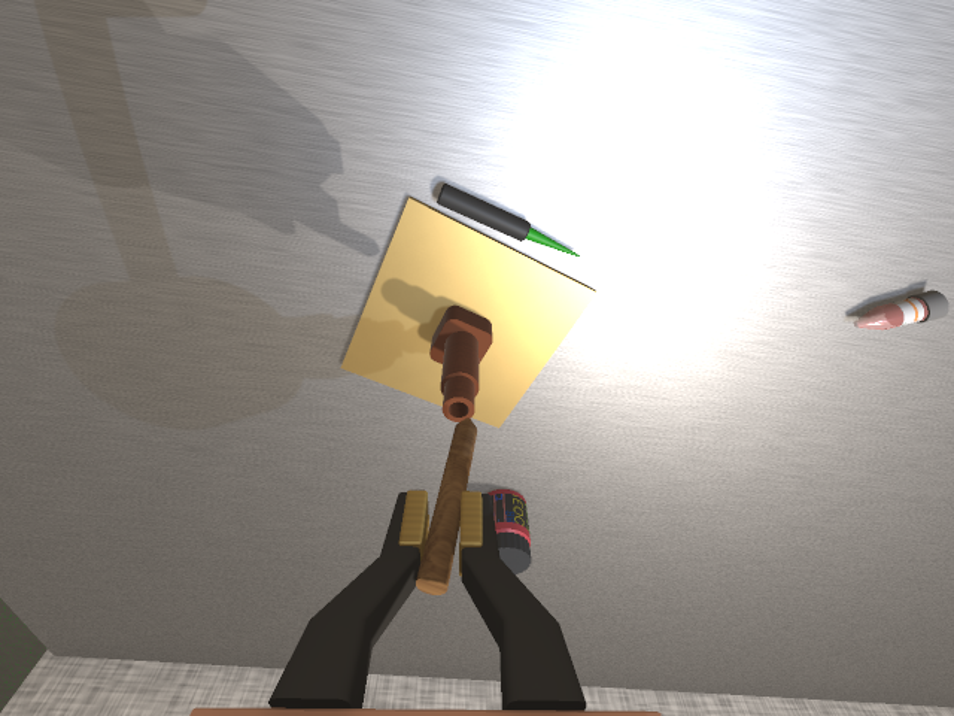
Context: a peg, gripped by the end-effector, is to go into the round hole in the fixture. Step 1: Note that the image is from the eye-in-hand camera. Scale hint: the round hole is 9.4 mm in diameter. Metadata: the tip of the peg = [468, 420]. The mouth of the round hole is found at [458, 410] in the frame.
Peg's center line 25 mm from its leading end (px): [457, 467]
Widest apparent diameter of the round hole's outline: 20 px
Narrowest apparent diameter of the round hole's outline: 16 px
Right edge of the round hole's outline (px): [468, 410]
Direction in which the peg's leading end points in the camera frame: [0.13, -0.56, 0.82]
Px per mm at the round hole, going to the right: 2.2
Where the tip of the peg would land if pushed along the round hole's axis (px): [468, 390]
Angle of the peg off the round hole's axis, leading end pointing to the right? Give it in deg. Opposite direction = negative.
+8
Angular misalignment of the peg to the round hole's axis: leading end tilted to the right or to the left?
Right
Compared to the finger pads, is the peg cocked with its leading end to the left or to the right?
Right
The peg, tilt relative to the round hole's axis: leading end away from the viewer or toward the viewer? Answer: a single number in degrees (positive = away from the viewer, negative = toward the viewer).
-1
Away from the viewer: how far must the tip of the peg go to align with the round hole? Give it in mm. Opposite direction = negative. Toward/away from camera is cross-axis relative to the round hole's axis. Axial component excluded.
+11.4
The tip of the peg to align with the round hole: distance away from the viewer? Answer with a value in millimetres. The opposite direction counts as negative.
+11.4
